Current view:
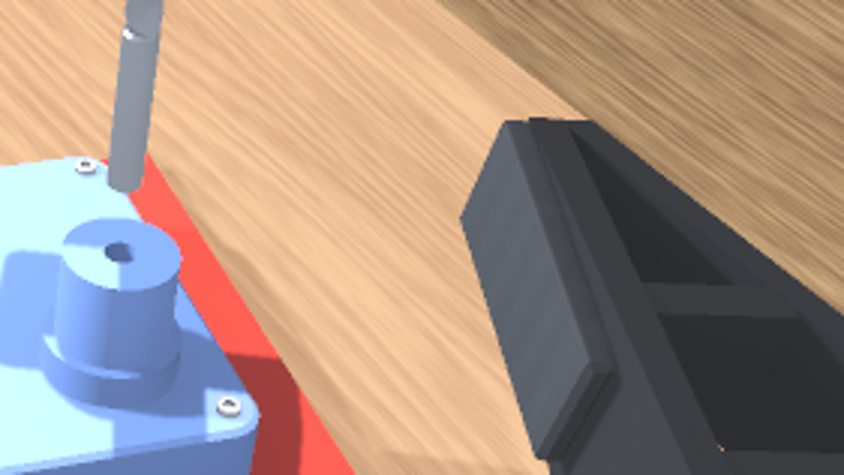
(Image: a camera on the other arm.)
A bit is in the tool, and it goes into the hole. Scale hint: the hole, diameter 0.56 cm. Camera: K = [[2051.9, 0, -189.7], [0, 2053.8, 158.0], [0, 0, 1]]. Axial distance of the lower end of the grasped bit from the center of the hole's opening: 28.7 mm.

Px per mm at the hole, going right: 6.2
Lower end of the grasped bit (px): (124, 184)
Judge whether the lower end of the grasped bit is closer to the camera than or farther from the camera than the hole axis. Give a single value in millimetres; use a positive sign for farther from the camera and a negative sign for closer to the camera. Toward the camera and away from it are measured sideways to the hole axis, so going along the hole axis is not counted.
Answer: -21
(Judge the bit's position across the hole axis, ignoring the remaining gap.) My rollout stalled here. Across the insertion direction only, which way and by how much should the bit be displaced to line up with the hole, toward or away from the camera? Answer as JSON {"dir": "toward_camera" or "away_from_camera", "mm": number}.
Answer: {"dir": "away_from_camera", "mm": 21}
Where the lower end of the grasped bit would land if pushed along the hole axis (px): (107, 333)
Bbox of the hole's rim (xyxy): [104, 242, 138, 263]
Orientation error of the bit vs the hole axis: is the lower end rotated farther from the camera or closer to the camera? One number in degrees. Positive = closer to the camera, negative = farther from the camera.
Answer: -5.0
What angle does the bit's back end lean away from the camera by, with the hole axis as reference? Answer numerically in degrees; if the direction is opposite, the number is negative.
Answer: -5.0
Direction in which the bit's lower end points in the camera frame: [0.01, 0.77, 0.64]
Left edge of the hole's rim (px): (104, 250)
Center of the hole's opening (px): (121, 252)
